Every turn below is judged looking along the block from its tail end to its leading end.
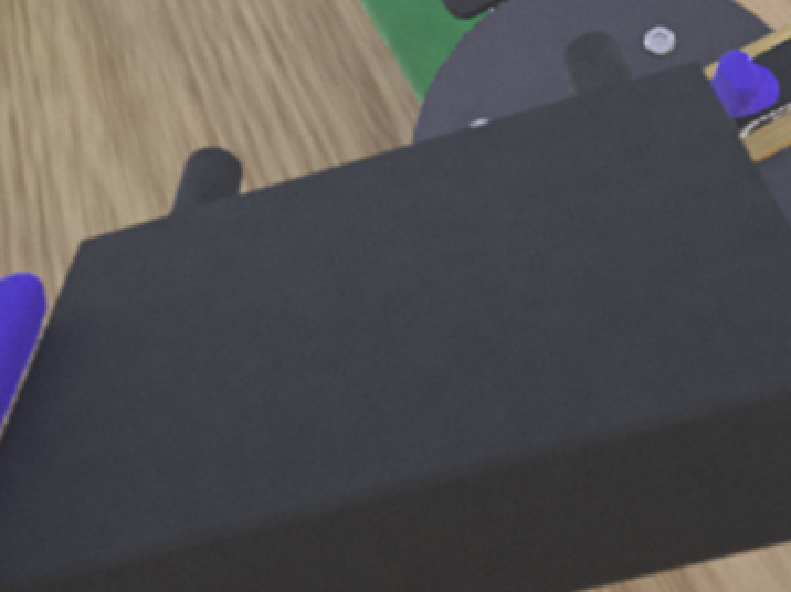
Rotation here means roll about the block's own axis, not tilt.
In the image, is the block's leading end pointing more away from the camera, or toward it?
Away
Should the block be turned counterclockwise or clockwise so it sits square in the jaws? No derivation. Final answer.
Clockwise
